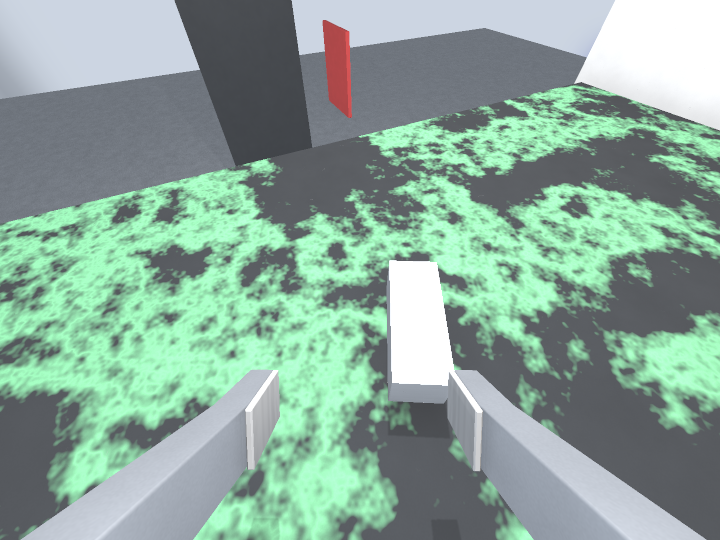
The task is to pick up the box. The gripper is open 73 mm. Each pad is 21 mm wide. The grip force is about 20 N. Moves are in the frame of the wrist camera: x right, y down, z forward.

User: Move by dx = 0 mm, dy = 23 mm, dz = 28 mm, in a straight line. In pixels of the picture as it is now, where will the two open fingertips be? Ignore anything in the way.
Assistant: (294, 414) and (432, 415)

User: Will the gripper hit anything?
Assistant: No
